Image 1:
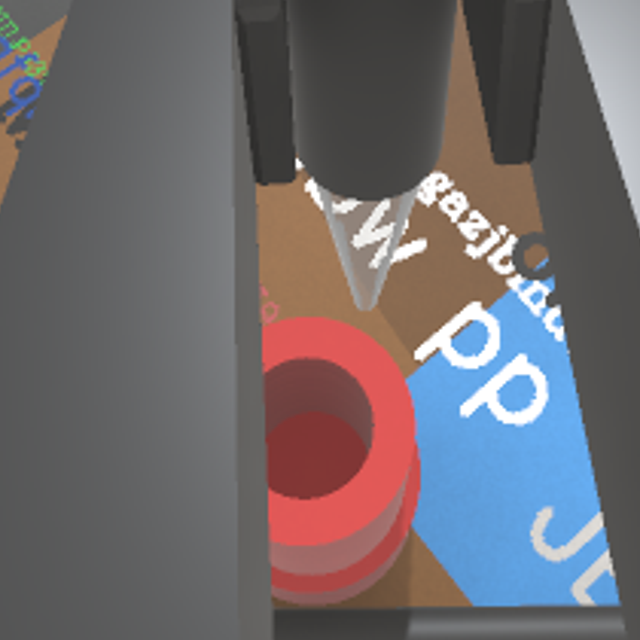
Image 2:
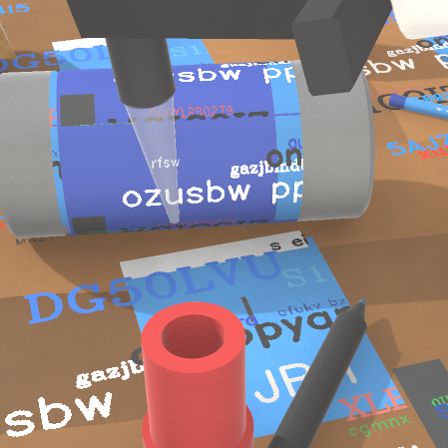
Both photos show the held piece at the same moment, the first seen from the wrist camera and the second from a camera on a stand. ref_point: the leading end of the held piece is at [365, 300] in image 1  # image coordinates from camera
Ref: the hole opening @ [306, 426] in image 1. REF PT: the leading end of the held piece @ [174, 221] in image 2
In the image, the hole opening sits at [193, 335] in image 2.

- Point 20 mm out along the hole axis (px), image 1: [300, 385]
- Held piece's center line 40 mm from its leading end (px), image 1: [369, 67]
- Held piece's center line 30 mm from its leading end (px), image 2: [148, 96]
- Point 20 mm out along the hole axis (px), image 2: [189, 268]
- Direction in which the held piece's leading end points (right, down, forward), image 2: [0.11, 0.78, 0.61]
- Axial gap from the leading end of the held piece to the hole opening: 26.7 mm
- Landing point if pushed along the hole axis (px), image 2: [180, 312]
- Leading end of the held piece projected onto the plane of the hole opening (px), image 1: [363, 367]
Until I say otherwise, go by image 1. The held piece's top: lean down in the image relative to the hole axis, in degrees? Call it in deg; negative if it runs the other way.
-8
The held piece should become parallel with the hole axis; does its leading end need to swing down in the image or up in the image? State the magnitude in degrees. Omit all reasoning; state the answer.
Up, 8 degrees
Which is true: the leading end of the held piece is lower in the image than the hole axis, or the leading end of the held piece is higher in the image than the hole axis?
Higher
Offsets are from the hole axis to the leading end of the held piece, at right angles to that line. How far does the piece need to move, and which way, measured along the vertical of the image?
6.4 mm toward the bottom
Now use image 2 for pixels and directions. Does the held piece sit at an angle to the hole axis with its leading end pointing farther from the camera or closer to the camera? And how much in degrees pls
Closer, 4 degrees
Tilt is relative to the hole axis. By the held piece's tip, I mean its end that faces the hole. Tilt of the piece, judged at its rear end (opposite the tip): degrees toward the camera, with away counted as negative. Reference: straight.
-4°
